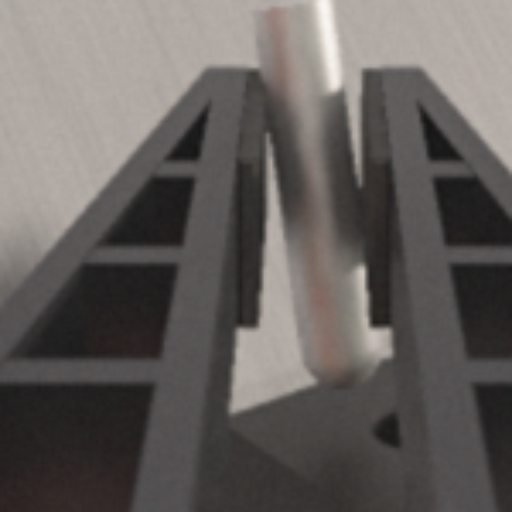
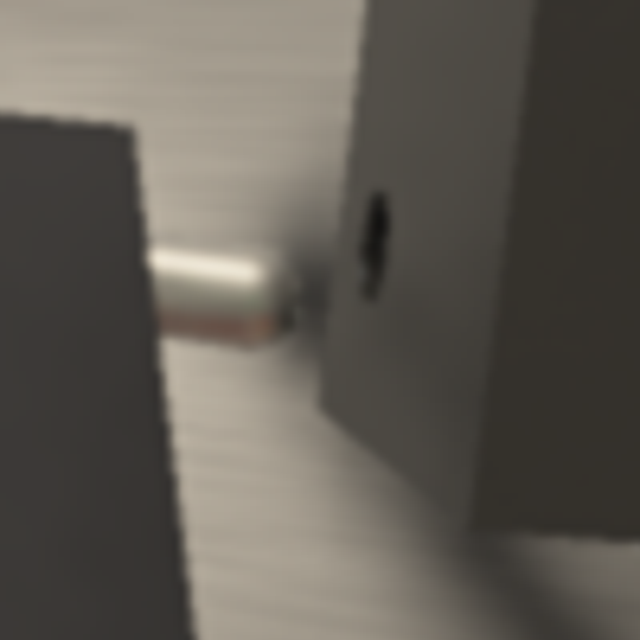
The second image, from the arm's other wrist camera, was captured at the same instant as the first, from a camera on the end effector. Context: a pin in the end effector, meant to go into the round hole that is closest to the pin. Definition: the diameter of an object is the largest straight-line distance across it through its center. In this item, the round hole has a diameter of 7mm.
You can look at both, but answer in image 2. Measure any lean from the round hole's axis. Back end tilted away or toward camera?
away

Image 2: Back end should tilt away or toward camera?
toward

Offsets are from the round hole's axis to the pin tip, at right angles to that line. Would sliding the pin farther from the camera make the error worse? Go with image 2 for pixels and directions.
Yes

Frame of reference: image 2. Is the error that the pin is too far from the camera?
Yes

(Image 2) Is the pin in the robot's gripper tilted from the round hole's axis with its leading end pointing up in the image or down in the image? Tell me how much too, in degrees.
down, 2 degrees

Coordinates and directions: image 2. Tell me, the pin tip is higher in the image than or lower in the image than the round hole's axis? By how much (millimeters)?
lower, 4.1 mm

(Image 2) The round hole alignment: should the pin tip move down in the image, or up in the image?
up
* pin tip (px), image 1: [346, 386]
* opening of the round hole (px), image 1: [415, 427]
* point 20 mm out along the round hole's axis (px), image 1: [417, 192]
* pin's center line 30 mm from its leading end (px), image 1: [293, 19]
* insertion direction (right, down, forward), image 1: [0.00, 0.99, 0.15]
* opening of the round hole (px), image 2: [373, 247]
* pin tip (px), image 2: [300, 306]
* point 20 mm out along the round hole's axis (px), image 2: [54, 215]
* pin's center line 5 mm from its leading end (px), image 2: [222, 294]
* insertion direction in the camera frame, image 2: [0.99, 0.10, 0.09]
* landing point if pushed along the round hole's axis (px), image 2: [353, 311]
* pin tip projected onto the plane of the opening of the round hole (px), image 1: [346, 426]

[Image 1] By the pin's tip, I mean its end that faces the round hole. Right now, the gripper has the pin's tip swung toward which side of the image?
Right

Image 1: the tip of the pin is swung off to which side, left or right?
right

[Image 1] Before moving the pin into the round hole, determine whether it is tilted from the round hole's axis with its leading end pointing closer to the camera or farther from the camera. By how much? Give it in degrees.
closer, 13 degrees

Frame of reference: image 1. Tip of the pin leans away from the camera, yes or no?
No
